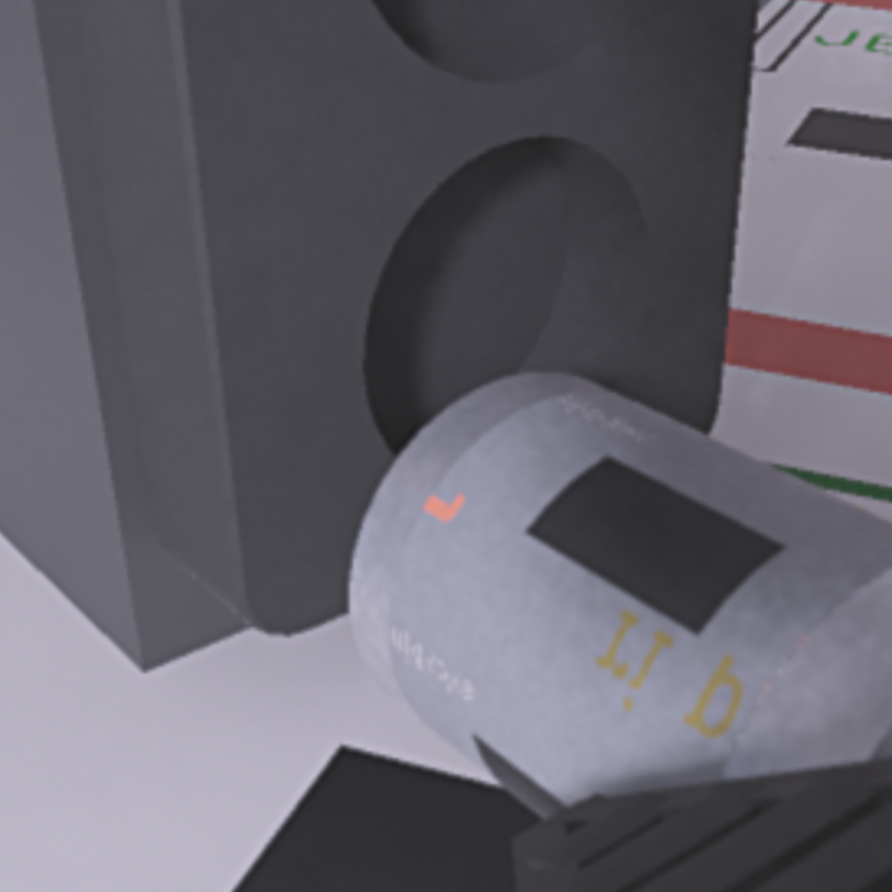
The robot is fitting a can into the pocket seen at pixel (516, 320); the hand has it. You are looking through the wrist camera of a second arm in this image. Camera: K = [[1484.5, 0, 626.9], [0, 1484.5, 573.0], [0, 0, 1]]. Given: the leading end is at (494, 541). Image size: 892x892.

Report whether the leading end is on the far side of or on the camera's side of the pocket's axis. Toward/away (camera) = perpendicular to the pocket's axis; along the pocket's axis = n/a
camera's side
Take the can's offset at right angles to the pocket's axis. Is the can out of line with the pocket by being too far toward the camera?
Yes
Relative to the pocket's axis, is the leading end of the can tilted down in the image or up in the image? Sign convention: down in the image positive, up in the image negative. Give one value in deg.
2
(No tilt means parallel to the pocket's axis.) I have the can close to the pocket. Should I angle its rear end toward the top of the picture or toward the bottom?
Bottom
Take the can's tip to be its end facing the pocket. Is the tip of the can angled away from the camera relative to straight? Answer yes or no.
yes
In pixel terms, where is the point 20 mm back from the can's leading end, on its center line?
(680, 656)
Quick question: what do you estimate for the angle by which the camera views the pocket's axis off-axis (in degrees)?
46
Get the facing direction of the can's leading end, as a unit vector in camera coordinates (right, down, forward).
[-0.66, -0.38, 0.65]
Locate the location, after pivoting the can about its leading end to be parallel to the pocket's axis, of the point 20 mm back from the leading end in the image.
(687, 672)
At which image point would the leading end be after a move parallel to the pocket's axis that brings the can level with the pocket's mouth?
(393, 472)
